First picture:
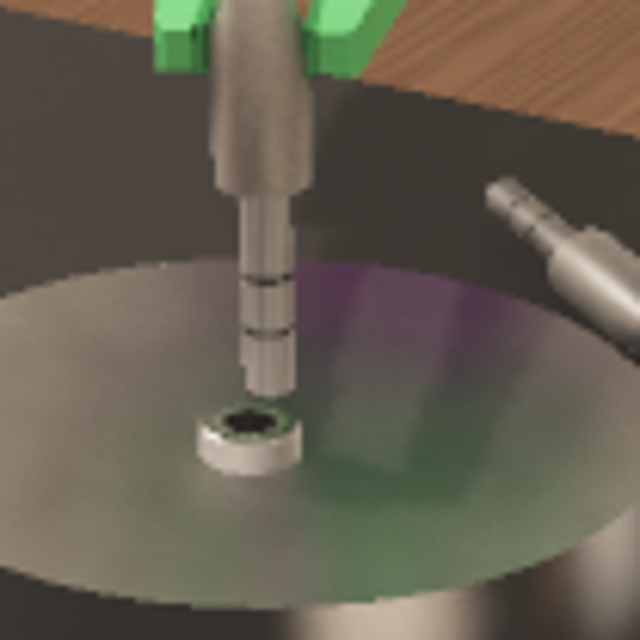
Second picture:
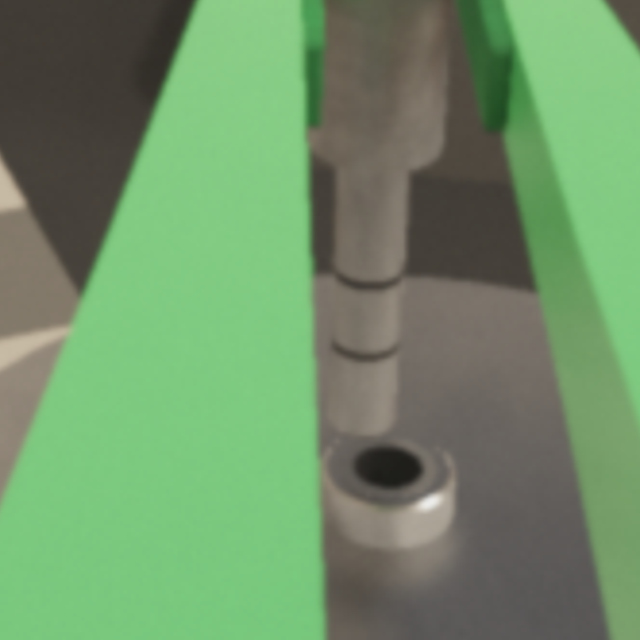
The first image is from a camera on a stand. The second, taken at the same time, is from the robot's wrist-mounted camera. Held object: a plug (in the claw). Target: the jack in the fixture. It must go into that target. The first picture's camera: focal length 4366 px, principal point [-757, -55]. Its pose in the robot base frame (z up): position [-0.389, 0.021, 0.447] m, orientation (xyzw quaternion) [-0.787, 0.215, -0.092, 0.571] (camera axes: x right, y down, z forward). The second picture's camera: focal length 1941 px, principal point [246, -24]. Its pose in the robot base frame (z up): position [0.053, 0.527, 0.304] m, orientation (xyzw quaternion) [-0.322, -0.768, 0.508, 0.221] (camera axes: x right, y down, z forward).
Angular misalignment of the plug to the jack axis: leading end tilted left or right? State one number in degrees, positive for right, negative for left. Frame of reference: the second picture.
0
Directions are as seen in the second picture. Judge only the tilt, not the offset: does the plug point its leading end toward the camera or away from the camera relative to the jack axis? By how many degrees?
1° toward
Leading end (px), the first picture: [270, 390]
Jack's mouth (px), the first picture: [249, 421]
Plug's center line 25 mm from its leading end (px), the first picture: [264, 214]
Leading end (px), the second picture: [360, 424]
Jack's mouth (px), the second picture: [388, 467]
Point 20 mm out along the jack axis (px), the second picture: [397, 287]
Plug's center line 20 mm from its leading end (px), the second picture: [369, 239]
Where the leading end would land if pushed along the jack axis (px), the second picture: [358, 465]
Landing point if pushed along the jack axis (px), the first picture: [271, 423]
